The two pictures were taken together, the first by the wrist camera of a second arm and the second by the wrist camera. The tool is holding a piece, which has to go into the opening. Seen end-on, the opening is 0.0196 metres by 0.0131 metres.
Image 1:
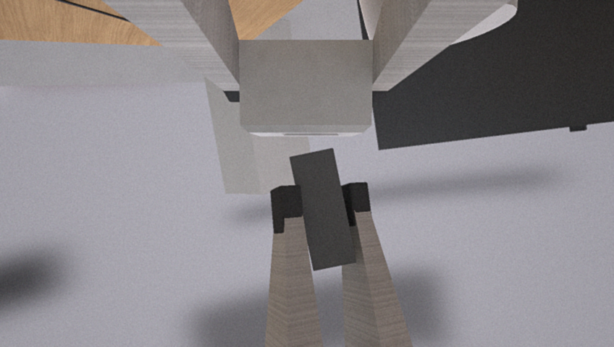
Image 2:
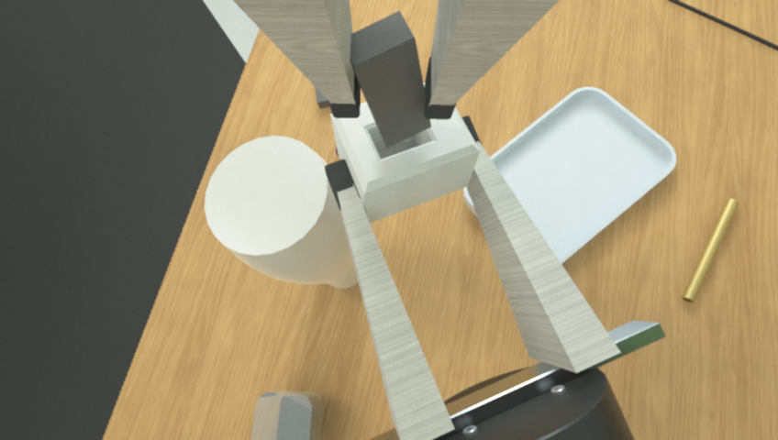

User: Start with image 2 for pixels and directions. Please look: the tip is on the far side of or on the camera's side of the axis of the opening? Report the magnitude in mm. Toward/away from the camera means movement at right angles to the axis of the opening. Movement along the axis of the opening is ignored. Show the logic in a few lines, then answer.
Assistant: Image 2: tip at (403, 126), opening at (399, 133)
Image 1: tip at (310, 152), opening at (311, 134)
Let g be the gap along the axis, d the offset away from image 2's camera, and s the offset to the right in image 2
s ≈ 1.2 mm
In image 2 it looks 2.4 mm out along the axis: 0.56 g + 0.83 d - 0.01 s = 2.4
In image 1 it looks 6.6 mm out along the axis: 1.0 g + 0.04 d - 0.02 s = 6.6
Solving: g = 6.7 mm, d = -1.6 mm
Answer: 1.6 mm to the camera's side
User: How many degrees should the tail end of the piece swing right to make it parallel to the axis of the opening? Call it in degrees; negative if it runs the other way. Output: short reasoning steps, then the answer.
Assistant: Tip at (403, 126)
30 mm back along its center line: (386, 71)
If it were straight, that would be at (407, 62)
The difference has a component of 19.9 px left
At about 3.67 px/mm, that's 19.9 / 3.67 = 5.4 mm
Its tail end leans asin(5.4 / 30) = 10° that way, so its tip points right
Answer: 10
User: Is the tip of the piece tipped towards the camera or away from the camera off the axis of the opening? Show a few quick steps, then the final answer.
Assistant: Tip at (403, 126)
30 mm back along its center line: (386, 71)
If it were straight, that would be at (407, 62)
The difference has a component of 8.4 px towards the camera
At about 2.91 px/mm, that's 8.4 / 2.91 = 2.9 mm
Its tail end leans asin(2.9 / 30) = 6° that way, so its tip points away from the camera
Answer: away
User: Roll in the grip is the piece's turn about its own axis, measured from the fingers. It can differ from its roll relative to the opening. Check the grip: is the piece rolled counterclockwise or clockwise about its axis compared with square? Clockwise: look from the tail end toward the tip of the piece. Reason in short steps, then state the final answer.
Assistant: Across its tip, its midline runs from (381, 136) to (425, 116)
Square in the fingers, that would run from (379, 128) to (427, 124)
So it's rolled about 24° counterclockwise
Answer: counterclockwise
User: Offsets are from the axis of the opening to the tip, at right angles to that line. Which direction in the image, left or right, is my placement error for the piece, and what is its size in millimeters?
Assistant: Right, 1.2 mm
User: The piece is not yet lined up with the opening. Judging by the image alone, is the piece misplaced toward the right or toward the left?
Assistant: Toward the right
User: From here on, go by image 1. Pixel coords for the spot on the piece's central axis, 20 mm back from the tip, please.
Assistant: (321, 204)
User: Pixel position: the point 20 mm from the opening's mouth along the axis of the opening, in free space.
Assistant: (311, 186)
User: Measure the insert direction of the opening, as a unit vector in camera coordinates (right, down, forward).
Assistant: [0.00, -1.00, -0.08]
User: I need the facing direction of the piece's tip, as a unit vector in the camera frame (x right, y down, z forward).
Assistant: [-0.20, -0.98, -0.06]
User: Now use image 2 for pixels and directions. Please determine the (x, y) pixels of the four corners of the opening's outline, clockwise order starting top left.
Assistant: (367, 127), (417, 110), (432, 139), (380, 157)
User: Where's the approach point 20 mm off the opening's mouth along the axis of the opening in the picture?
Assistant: (401, 96)
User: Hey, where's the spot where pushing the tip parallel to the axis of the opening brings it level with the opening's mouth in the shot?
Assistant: (402, 137)
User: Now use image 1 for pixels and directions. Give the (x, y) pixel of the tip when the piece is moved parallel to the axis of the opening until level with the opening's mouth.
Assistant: (310, 134)
